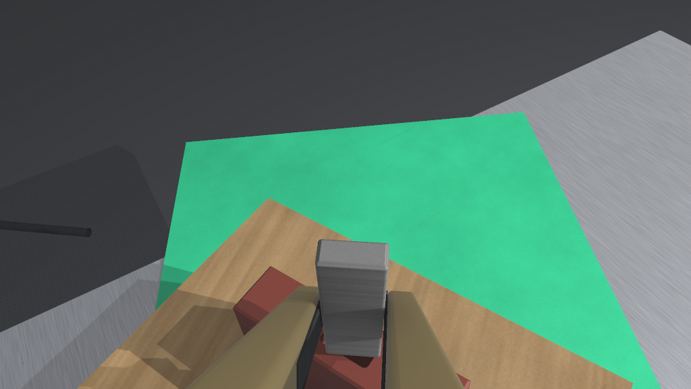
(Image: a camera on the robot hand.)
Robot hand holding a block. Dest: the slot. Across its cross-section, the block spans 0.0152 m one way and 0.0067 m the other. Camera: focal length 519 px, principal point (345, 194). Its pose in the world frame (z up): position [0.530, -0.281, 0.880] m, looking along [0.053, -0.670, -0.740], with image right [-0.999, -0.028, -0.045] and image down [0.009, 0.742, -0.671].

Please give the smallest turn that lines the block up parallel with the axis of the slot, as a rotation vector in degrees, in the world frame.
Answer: [4, 2, 0]
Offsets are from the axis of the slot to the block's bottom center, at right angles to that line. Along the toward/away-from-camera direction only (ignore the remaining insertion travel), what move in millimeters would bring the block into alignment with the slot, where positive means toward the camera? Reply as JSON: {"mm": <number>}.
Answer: {"mm": -2}
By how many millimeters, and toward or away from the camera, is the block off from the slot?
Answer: 2 mm toward the camera.
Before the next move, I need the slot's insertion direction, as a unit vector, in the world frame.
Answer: [0.00, 0.00, -1.00]
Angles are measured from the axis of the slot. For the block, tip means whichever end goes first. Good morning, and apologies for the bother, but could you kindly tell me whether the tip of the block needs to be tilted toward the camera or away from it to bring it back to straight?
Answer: Toward
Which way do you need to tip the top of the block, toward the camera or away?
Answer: away
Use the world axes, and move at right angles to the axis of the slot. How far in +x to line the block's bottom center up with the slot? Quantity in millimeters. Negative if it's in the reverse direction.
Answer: 1
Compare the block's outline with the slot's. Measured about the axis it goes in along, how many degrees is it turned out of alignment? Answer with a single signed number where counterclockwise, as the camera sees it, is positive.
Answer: +29 degrees
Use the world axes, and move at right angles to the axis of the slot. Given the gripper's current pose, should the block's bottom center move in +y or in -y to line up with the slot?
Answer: -y
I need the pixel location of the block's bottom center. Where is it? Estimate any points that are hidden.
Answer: (353, 345)
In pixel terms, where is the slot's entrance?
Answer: (349, 343)
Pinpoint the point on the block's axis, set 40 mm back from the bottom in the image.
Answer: (352, 274)
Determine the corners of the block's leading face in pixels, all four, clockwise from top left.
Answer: (330, 335), (378, 338), (377, 355), (329, 352)
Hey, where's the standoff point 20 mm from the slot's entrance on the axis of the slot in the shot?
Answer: (346, 308)
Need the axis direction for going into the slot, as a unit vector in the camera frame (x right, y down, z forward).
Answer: [0.05, 0.67, 0.74]
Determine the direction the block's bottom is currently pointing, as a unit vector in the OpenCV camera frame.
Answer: [0.02, 0.62, 0.79]
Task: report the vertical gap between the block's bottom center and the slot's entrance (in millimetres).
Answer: 3 mm
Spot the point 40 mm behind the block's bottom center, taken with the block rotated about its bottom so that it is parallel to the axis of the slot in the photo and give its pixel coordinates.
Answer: (347, 264)
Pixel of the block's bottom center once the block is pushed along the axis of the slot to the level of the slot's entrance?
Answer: (354, 349)
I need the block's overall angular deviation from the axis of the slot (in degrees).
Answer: 4°
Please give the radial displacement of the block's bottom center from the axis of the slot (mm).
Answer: 2 mm
